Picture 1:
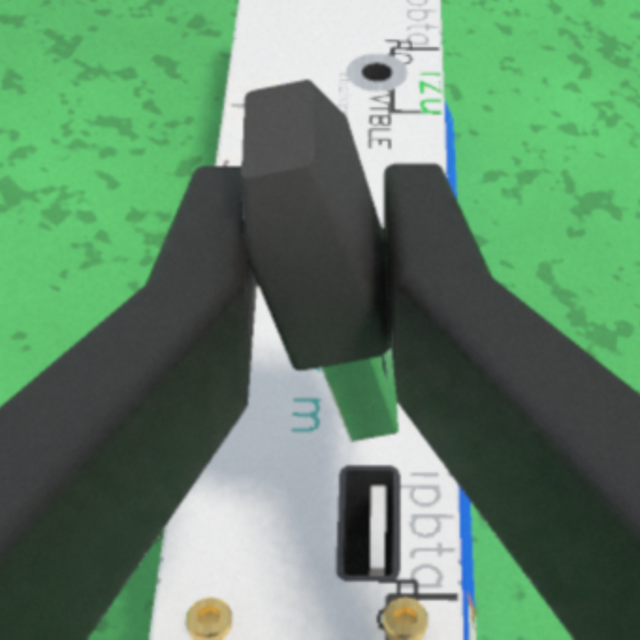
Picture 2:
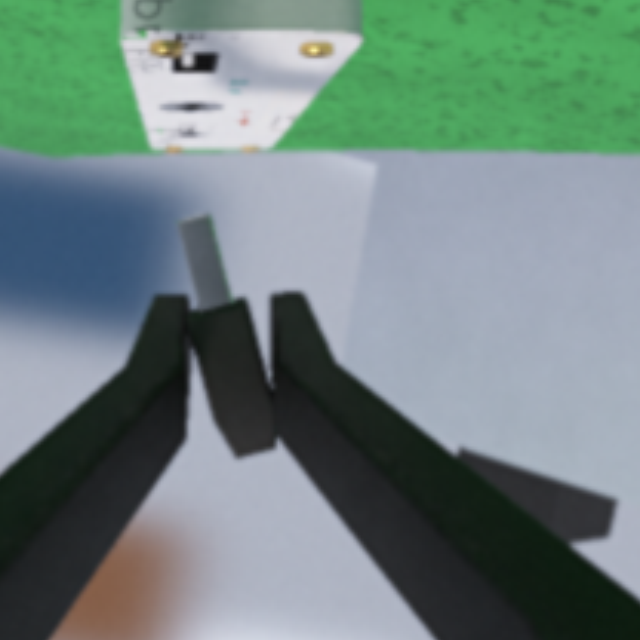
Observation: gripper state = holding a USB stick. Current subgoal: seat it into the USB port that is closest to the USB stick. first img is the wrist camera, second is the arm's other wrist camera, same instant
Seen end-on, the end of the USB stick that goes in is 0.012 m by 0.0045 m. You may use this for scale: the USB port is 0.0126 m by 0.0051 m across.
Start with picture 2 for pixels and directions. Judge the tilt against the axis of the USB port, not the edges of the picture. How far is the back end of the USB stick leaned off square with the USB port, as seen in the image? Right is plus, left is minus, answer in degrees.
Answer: 14°
